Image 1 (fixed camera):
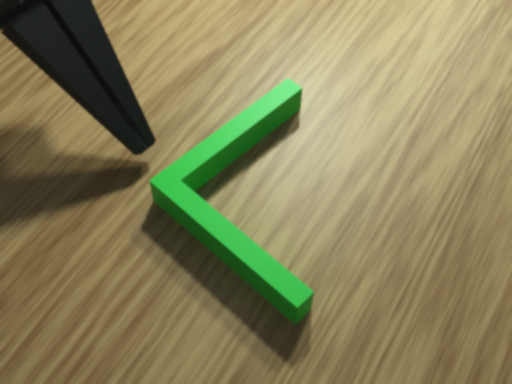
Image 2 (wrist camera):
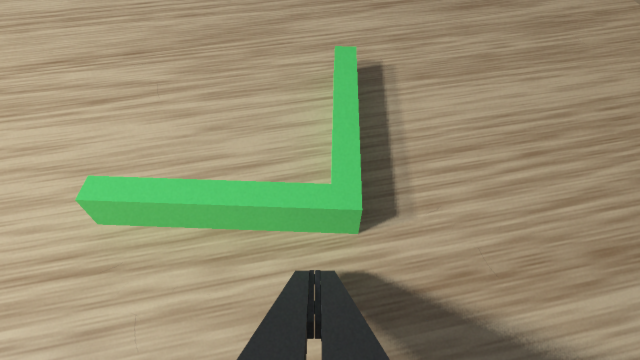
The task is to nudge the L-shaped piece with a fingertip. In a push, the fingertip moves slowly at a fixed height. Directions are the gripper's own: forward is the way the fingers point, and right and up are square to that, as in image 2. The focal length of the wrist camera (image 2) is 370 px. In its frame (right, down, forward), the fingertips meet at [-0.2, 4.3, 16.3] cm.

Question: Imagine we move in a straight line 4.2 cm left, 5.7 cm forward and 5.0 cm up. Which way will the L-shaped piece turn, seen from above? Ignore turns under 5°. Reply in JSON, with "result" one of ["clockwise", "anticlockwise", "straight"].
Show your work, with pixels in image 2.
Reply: The push goes from [314, 276] to [241, 148].
In image 2, it goes mostly up.
The center of mass is at [286, 160].
The push's line passes left of the center of mass.
Pushing up, left of the center of mass, turns it clockwise.
Answer: {"result": "clockwise"}
